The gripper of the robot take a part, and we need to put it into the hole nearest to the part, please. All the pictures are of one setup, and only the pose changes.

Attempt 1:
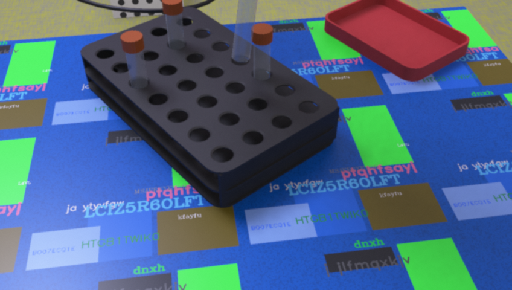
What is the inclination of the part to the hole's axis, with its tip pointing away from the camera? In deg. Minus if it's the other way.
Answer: -4.3

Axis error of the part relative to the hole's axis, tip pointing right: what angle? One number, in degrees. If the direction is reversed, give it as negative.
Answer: -7.7
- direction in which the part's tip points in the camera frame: [-0.13, 0.78, 0.61]
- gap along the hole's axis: 29.6 mm

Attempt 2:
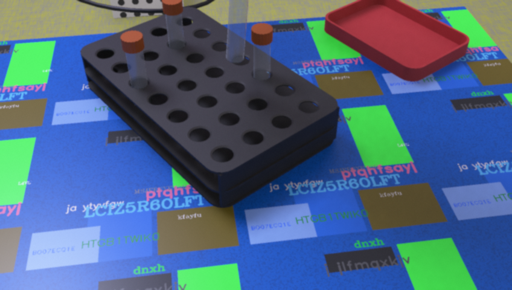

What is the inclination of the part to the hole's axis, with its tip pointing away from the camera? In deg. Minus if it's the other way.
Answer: -2.9

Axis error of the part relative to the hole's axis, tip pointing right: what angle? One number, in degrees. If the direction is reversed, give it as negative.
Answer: -5.1
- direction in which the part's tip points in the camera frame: [-0.08, 0.77, 0.63]
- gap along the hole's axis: 29.3 mm

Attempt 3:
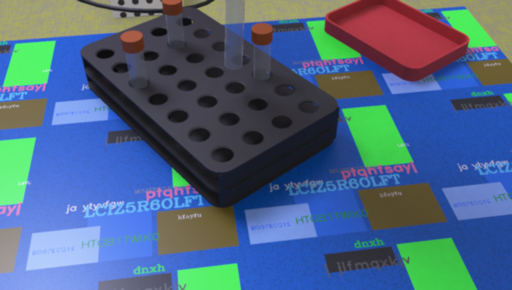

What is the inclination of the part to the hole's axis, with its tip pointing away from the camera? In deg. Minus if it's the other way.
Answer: -2.2

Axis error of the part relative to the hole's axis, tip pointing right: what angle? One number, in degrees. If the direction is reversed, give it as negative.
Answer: -3.2
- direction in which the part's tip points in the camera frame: [-0.05, 0.77, 0.64]
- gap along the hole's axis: 24.9 mm

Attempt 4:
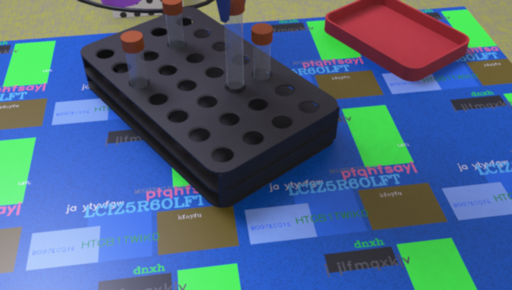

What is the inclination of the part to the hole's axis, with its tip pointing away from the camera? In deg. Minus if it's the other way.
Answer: 0.0

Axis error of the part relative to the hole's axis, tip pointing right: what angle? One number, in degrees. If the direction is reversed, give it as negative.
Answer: 0.0
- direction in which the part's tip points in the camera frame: [0.00, 0.74, 0.67]
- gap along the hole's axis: 2.1 mm

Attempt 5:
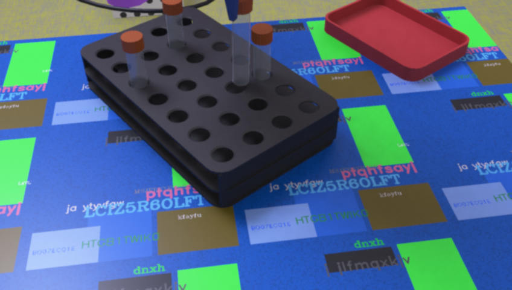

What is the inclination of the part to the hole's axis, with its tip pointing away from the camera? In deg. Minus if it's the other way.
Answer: 2.0

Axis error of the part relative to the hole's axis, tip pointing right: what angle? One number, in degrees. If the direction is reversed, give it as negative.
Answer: -1.2
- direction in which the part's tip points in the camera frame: [-0.02, 0.72, 0.70]
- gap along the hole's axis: 0.4 mm

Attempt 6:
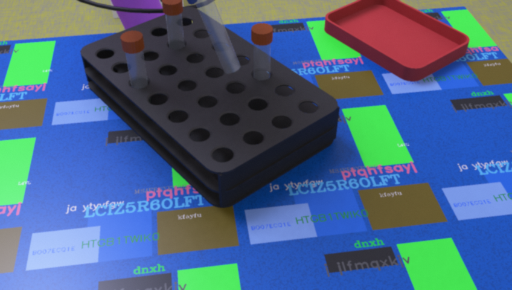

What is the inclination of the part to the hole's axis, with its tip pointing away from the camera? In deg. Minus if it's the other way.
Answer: -10.6

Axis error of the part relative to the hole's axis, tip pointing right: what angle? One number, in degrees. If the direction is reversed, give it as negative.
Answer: 19.1
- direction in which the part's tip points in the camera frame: [0.34, 0.79, 0.51]
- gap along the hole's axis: 13.2 mm

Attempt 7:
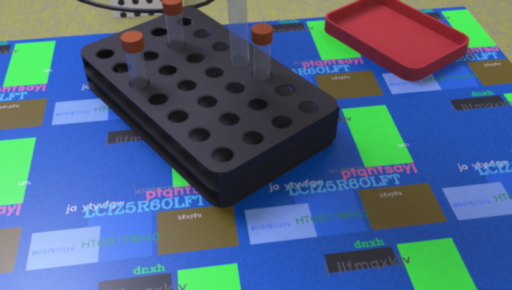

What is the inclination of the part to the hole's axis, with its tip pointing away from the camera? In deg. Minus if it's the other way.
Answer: 0.6

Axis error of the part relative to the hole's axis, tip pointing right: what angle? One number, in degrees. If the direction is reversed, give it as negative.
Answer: 1.7
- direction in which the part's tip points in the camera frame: [0.03, 0.73, 0.68]
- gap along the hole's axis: 26.5 mm

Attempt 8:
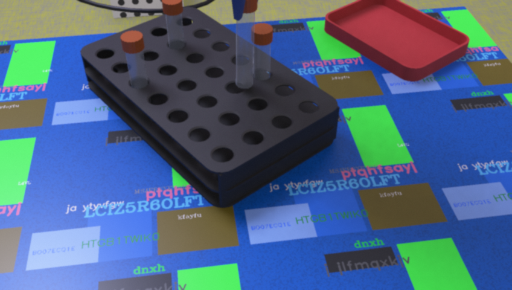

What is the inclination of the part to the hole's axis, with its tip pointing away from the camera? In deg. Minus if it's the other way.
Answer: -2.0

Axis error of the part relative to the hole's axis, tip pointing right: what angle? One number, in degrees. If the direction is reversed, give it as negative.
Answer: -1.7
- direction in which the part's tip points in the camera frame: [-0.03, 0.76, 0.65]
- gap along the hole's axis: 2.4 mm
